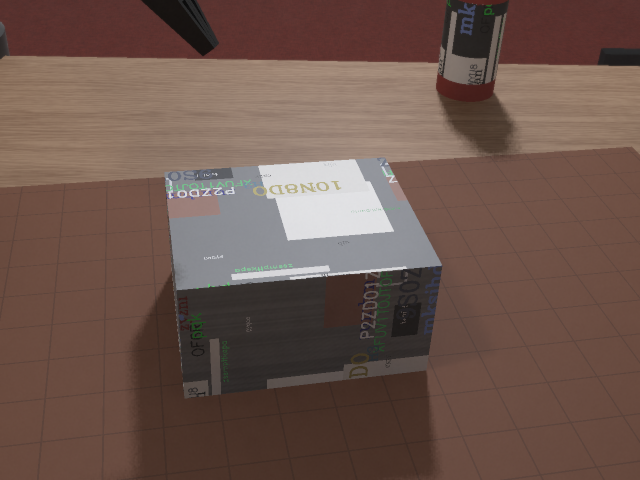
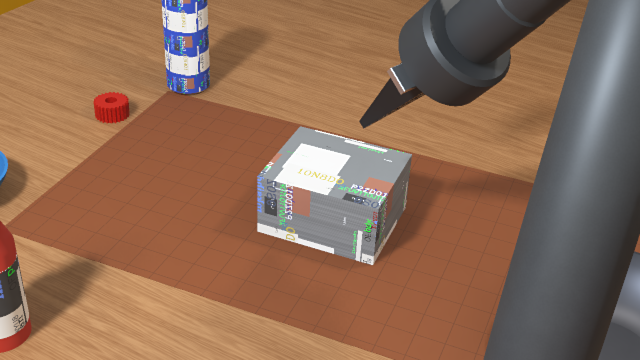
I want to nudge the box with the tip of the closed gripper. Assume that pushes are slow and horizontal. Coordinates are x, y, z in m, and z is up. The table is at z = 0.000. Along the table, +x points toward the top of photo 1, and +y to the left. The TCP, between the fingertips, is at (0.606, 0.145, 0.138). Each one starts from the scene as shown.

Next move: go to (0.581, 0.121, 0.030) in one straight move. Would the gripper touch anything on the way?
Yes

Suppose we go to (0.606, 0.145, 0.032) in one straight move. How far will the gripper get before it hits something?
About 0.071 m

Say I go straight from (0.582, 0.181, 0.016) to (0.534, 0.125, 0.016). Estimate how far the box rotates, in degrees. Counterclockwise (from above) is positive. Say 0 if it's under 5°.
25

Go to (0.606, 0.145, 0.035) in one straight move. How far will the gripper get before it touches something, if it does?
About 0.071 m

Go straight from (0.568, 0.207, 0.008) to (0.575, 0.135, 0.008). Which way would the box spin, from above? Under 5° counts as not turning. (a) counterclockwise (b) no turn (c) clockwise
b

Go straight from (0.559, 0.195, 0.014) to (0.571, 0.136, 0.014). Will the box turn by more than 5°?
No.

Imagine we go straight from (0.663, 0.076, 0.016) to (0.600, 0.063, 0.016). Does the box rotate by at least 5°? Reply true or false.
true

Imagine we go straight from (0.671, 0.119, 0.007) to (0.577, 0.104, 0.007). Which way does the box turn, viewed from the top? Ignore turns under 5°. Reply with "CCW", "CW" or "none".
none

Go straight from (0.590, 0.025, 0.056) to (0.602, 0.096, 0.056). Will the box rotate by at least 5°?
Yes

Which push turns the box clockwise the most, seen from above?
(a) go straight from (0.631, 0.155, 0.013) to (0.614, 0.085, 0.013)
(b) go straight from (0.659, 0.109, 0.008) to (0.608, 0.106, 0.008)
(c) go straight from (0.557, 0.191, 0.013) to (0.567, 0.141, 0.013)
(a)
